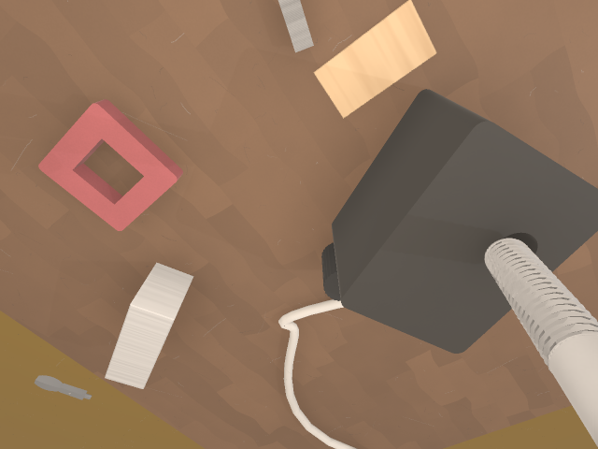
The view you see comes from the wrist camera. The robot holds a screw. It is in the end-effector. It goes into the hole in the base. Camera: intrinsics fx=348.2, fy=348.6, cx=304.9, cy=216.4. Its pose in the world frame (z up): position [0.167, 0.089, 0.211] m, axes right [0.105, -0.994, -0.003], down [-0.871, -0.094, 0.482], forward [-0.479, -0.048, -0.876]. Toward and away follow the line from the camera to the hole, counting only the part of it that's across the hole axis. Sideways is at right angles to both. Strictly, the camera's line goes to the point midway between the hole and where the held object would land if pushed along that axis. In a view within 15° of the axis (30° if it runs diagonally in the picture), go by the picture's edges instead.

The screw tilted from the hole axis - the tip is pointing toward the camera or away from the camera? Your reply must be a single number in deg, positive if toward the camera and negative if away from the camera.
-11.2
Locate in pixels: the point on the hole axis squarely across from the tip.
(520, 257)
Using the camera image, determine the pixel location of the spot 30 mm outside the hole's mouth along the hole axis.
(565, 306)
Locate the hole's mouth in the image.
(514, 251)
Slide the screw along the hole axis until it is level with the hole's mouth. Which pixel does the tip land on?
(500, 249)
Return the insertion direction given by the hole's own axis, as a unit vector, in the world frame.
[0.00, 0.00, -1.00]
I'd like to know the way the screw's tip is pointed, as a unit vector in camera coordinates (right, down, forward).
[0.17, -0.37, 0.91]
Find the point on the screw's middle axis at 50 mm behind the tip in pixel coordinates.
(580, 354)
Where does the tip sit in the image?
(506, 256)
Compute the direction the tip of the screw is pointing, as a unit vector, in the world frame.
[-0.09, -0.17, -0.98]
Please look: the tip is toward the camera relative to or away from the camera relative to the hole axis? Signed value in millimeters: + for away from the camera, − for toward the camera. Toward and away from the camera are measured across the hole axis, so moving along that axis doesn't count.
-4.7
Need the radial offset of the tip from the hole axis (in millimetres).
5.8 mm
